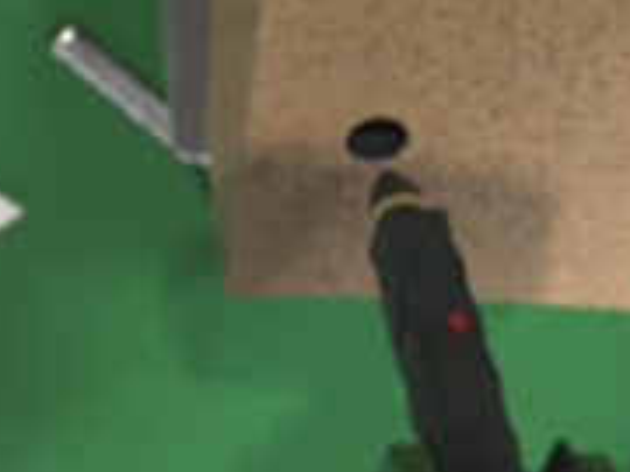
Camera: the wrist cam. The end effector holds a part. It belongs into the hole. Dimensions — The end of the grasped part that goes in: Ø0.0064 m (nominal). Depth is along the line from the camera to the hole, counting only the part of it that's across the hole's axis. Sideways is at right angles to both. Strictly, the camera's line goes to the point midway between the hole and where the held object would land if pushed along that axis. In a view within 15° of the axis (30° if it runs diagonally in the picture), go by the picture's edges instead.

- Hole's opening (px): (377, 140)
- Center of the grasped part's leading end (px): (387, 177)
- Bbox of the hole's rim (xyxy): [347, 118, 406, 161]
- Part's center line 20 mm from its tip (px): (431, 314)
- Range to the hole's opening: 11.3 cm
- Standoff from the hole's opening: 0.006 m
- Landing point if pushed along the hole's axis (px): (377, 140)
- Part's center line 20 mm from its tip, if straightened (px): (424, 317)
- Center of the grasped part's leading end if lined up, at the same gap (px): (388, 176)
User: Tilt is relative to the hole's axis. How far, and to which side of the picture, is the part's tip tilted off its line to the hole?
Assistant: 2° to the left
